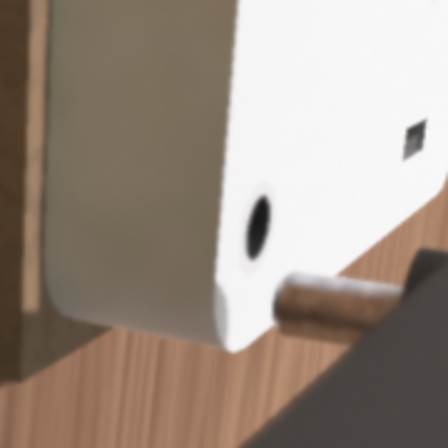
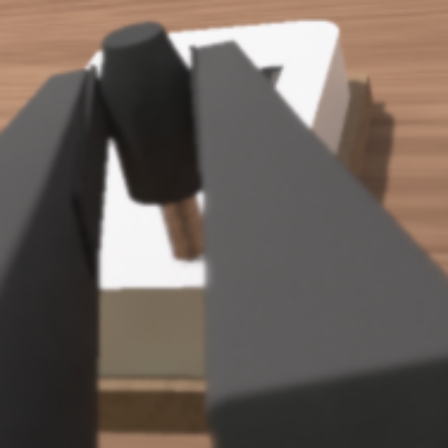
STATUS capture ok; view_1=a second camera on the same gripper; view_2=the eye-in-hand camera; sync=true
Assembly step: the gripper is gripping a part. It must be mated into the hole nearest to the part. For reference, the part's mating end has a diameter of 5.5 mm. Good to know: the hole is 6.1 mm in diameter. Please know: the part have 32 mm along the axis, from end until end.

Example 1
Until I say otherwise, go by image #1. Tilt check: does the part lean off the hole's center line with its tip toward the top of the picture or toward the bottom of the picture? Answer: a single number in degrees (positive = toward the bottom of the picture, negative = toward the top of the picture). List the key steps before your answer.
Tip at (279, 301)
10 mm back along its center line: (399, 320)
If it were straight, that would be at (398, 326)
The difference has a component of 6.4 px toward the top of the picture
At about 12.13 px/mm, that's 6.4 / 12.13 = 0.5 mm
Its rear end leans asin(0.5 / 10) = 3° that way, so its tip points toward the bottom of the picture
=> 3
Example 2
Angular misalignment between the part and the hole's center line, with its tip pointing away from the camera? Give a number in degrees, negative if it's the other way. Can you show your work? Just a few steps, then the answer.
Tip at (279, 301)
10 mm back along its center line: (399, 320)
If it were straight, that would be at (398, 326)
The difference has a component of 0.0 px further from the camera
At about 2.52 px/mm, that's 0.0 / 2.52 = 0.0 mm
Its rear end leans asin(0.0 / 10) = 0° that way
=> 0
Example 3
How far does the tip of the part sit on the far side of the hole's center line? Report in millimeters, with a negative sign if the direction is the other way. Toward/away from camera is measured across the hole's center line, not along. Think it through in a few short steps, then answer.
Image #1: tip at (279, 301), hole at (257, 227)
Image #2: tip at (192, 254), hole at (199, 250)
Let g be the gap along the axis, d the offset away from image #1's camera, and s the offset downward in image #1
s ≈ 5.8 mm
In image #1 it looks 2.7 mm out along the axis: 0.95 g + 0.32 d - 0.01 s = 2.7
In image #2 it looks -1.0 mm across the axis (right is positive): 0.62 d + 0.78 s = -1.0
Solving: g = 5.9 mm, d = -8.9 mm
=> -8.9
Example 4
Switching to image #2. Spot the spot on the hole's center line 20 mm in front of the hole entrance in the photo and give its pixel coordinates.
(171, 125)
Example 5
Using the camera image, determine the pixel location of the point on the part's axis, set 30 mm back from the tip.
(136, 49)
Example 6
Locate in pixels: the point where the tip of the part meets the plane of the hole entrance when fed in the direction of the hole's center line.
(201, 293)
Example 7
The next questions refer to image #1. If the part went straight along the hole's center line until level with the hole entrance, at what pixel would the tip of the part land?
(207, 286)
